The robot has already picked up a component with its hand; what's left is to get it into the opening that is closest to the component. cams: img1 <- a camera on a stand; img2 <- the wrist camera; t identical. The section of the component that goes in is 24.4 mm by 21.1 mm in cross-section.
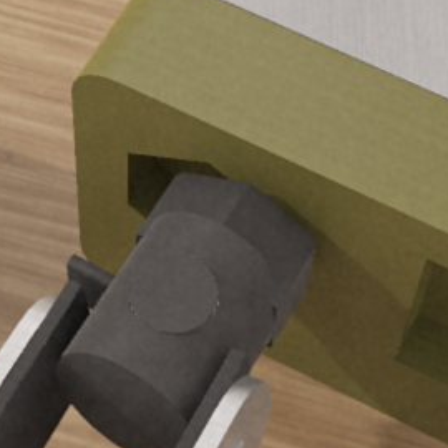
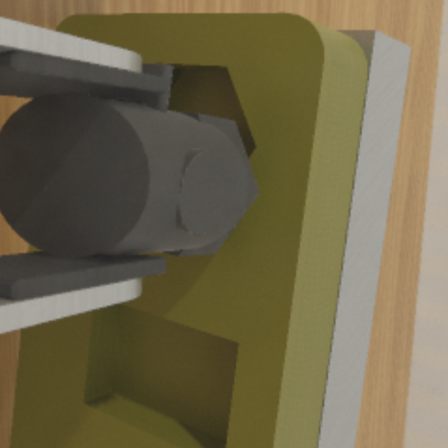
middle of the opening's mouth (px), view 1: (204, 215)
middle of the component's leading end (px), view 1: (247, 225)
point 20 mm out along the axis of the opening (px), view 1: (135, 329)
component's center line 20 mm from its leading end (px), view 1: (172, 341)
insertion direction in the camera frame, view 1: [0.47, -0.77, 0.44]
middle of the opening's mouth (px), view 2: (181, 137)
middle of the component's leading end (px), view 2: (197, 182)
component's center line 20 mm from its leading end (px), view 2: (119, 177)
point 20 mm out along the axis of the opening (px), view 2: (105, 131)
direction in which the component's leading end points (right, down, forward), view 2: [0.63, 0.04, 0.77]
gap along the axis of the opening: 1 mm
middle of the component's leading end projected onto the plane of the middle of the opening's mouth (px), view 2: (201, 182)
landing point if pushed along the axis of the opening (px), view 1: (251, 219)

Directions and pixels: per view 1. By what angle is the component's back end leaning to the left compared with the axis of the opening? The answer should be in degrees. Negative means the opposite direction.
2

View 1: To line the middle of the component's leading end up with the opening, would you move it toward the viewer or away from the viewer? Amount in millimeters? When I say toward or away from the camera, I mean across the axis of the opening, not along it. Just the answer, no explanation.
6 mm away

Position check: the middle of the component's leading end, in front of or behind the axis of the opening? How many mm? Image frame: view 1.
6 mm in front

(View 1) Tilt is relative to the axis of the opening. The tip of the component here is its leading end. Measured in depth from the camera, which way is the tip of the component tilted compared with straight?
Toward the camera

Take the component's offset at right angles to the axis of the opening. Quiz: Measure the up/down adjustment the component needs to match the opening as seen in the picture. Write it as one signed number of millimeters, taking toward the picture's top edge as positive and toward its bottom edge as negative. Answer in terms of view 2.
+7 mm

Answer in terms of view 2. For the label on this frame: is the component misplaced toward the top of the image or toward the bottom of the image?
Bottom
